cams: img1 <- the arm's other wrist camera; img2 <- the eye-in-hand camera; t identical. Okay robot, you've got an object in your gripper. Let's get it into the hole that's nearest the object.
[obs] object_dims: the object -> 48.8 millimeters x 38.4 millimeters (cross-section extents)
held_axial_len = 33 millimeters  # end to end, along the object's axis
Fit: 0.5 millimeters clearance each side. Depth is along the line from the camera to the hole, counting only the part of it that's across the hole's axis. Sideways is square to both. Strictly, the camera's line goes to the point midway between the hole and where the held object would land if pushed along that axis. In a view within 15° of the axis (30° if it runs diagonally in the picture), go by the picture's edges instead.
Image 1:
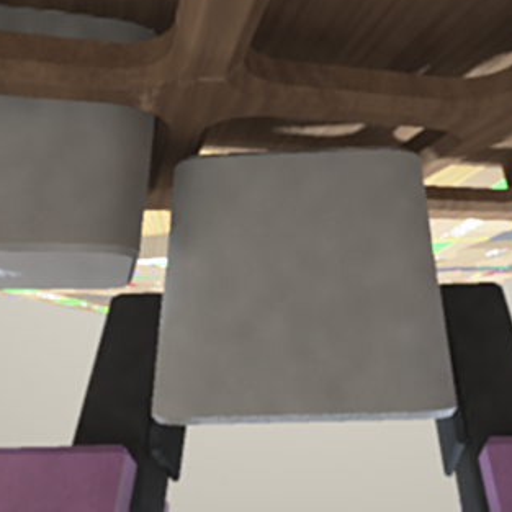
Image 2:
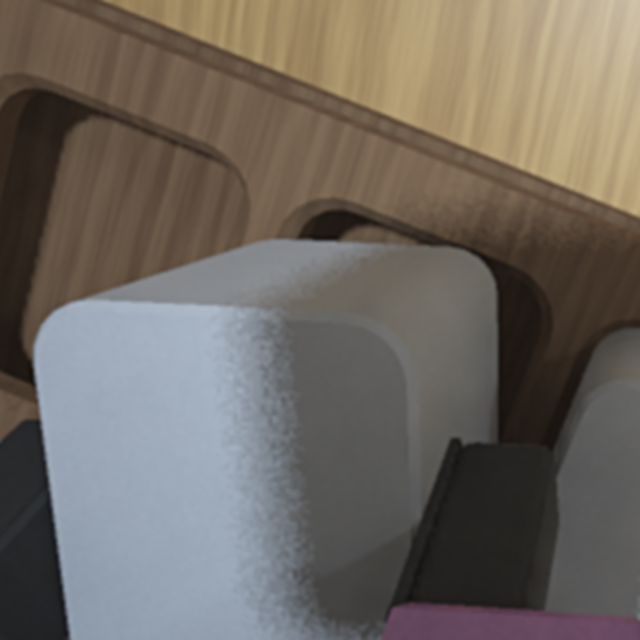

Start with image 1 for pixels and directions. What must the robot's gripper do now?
Roll the object 20 degrees clockwise, as seen from its tail end. Then guide it straight in.
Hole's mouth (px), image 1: x=302, y=172
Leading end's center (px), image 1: x=302, y=189
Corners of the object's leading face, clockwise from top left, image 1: x=172, y=154, x=420, y=144, x=390, y=212, x=225, y=218
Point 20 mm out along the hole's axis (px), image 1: x=307, y=290
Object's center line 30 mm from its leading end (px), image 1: x=308, y=383
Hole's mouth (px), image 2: x=378, y=393
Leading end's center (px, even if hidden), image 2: x=370, y=402
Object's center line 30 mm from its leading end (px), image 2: x=247, y=524
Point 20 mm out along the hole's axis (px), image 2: x=309, y=459
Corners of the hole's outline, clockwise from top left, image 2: x=303, y=195, x=554, y=296, x=446, y=572, x=215, y=483
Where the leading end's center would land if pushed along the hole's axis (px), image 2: x=379, y=393
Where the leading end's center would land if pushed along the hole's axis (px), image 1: x=301, y=172
